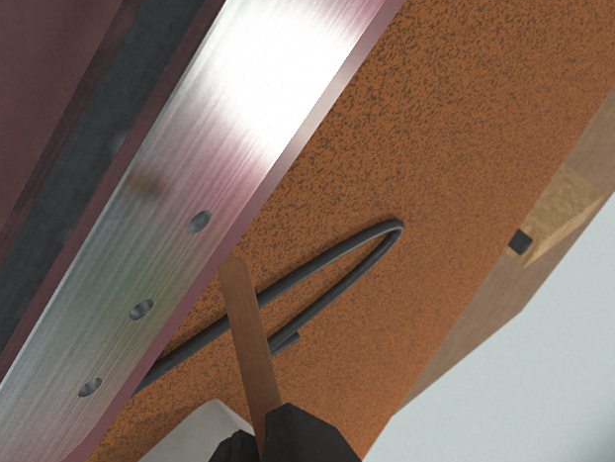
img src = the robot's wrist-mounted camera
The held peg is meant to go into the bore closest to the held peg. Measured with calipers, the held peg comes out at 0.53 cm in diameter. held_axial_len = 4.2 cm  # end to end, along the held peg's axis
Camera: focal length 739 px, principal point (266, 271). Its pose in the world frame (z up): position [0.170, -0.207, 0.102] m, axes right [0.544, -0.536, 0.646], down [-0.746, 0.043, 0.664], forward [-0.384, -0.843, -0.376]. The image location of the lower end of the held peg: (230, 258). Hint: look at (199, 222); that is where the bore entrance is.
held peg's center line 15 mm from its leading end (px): (248, 333)
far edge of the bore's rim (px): (204, 227)
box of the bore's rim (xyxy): [186, 210, 211, 233]
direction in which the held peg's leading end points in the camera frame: [-0.22, -0.83, 0.52]
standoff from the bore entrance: 0.0093 m
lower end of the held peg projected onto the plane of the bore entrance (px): (197, 224)
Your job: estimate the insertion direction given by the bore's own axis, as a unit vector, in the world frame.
[0.00, 0.00, -1.00]
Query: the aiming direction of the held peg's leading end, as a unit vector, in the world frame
[0.30, -0.35, -0.89]
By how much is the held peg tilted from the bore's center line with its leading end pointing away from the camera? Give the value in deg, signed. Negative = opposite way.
12
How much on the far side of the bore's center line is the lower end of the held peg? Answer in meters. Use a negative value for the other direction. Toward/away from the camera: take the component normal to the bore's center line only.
0.0003
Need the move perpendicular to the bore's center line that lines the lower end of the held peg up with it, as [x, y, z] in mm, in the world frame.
[0.6, 0.0, 0.0]
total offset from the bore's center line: 0.0006 m
